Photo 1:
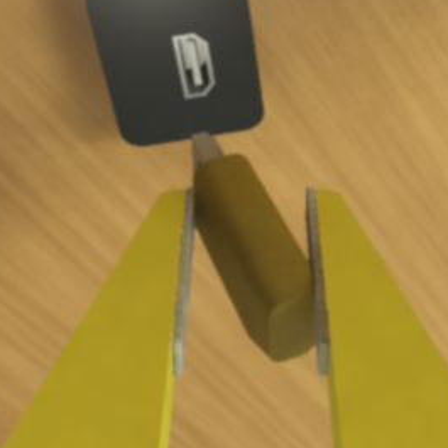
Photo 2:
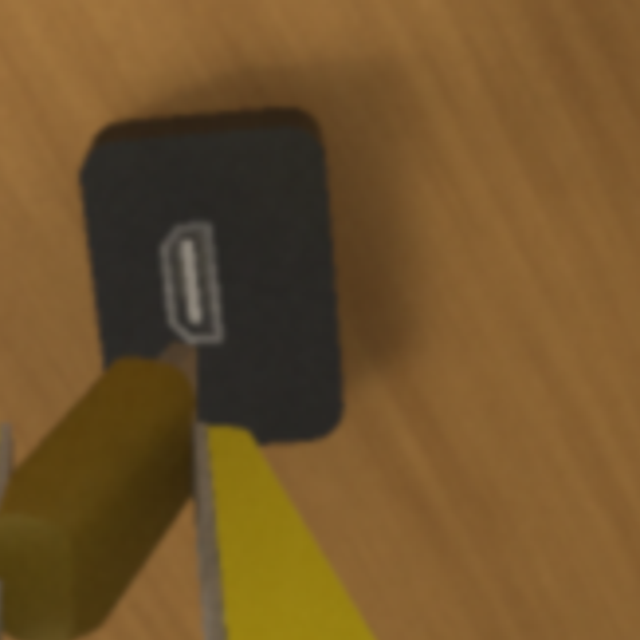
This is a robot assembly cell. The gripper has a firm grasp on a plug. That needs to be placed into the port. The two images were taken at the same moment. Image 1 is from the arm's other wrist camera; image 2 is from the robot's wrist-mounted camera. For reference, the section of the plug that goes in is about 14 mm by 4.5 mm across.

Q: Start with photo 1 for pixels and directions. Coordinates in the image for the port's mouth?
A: (195, 65)

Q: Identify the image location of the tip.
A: (204, 161)

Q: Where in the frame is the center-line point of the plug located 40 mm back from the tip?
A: (290, 323)

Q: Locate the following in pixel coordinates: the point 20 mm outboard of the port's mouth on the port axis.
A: (201, 128)

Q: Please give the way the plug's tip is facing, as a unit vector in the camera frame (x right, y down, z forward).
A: [-0.36, -0.55, 0.75]

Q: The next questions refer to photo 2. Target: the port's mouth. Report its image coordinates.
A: (191, 284)

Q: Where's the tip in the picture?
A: (177, 399)

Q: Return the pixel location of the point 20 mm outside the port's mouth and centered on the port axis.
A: (182, 342)

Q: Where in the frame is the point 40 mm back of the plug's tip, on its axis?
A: (36, 576)

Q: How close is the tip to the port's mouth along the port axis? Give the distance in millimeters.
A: 31.8 mm

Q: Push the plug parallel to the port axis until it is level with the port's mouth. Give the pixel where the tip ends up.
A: (192, 299)

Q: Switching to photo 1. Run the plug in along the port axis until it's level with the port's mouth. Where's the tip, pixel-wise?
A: (193, 57)

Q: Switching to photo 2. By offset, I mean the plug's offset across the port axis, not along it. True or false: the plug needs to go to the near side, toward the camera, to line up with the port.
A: True

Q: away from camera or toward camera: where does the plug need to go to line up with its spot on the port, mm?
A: toward camera, 2.0 mm

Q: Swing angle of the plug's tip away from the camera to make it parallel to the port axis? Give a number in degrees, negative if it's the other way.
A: 3

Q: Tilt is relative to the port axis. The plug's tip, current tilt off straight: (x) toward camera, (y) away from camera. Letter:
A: x

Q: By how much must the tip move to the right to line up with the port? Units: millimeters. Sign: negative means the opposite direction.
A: -0.5

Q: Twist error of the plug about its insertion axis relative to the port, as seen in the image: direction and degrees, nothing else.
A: clockwise 7°

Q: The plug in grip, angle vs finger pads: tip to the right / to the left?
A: Right

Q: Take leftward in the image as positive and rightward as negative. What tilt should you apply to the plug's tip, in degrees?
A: 15°

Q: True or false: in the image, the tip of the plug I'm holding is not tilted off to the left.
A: True
